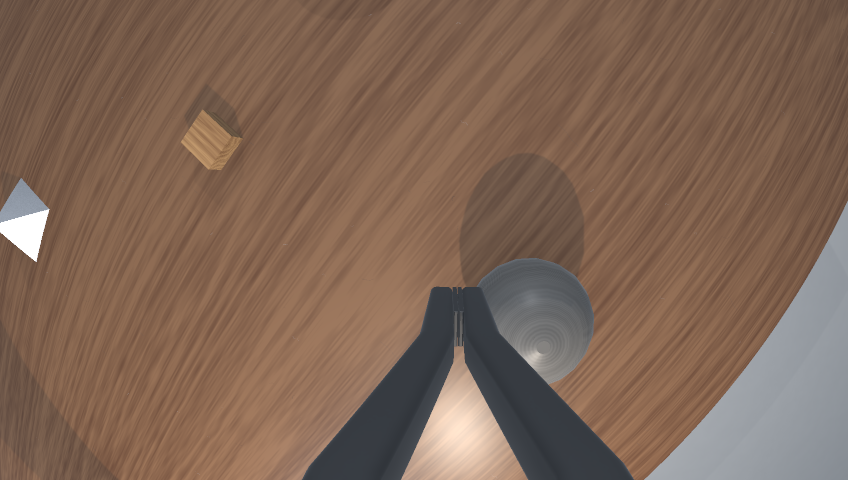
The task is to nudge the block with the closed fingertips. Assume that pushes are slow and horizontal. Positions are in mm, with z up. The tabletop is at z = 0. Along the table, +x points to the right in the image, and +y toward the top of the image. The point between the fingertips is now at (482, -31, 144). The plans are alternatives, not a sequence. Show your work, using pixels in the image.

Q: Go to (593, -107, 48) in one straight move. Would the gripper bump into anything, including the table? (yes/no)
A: Path of the gripper's tip: (456, 303) to (633, 375)
Height above the table: 144 mm to 48 mm
Nothing is in the way.
Answer: no

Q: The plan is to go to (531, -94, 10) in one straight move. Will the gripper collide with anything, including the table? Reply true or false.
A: Path of the gripper's tip: (456, 303) to (524, 337)
Height above the table: 144 mm to 10 mm
After 84 mm, a finger hits the ball at (519, 336).
Answer: true
